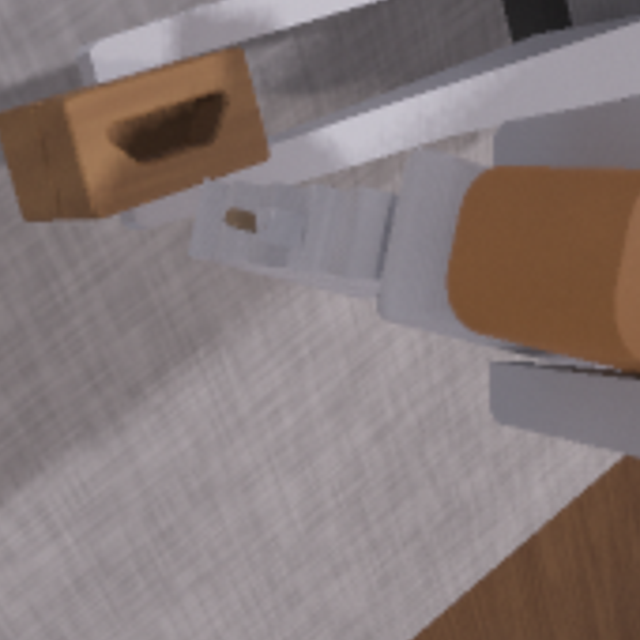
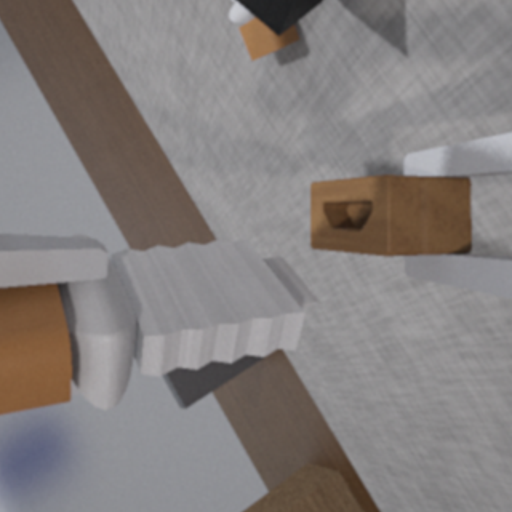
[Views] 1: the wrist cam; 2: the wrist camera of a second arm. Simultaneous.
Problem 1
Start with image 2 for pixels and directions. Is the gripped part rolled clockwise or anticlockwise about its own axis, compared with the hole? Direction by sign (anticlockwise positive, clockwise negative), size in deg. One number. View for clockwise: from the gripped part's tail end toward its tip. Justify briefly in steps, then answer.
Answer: Across its tip, its midline runs from (296, 292) to (300, 278)
Matched to the hole, that would run from (299, 294) to (298, 276)
So it's rolled about 30° clockwise
So: -30
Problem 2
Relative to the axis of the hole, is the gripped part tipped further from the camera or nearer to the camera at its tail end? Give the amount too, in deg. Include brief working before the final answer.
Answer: Tip at (298, 285)
50 mm back along its center line: (67, 317)
If it were straight, that would be at (66, 297)
The difference has a component of 0.3 px further from the camera
At about 0.86 px/mm, that's 0.3 / 0.86 = 0.3 mm
Its tail end leans asin(0.3 / 50) = 0° that way
So: 0 deg
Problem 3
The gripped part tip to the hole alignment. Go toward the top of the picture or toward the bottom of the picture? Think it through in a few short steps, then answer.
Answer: Tip at (298, 285), hole at (344, 215)
Gap along the axis ≈ 12.0 mm
Pushed straight in, it lands at (344, 283)
Its miss has a component of 67.6 px toward the bottom of the picture
Scale that way ≈ 4.41 px/mm
Offset = 67.6 / 4.41 = 15.3 mm
So: Up
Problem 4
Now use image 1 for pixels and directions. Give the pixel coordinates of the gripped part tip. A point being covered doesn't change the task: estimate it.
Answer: (250, 237)
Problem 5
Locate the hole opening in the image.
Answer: (172, 130)
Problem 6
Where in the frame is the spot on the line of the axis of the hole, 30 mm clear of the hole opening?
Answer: (308, 110)
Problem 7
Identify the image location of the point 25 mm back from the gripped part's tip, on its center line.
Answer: (382, 251)
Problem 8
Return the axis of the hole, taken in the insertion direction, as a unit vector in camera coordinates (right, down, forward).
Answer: [-0.44, 0.01, 0.90]
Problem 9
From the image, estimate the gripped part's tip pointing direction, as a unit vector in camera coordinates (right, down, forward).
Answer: [-0.46, -0.06, 0.89]
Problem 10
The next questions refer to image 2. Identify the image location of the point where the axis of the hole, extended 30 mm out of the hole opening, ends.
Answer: (223, 215)
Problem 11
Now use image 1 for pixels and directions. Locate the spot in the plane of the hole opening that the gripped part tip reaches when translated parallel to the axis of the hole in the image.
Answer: (200, 237)
